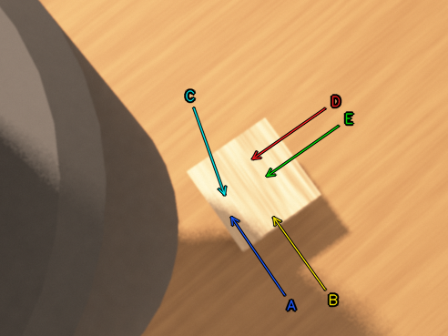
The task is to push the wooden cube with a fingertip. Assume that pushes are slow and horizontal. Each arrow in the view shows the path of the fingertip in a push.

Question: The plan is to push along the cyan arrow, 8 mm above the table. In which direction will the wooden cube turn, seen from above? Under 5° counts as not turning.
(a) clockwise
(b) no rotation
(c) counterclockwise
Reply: c
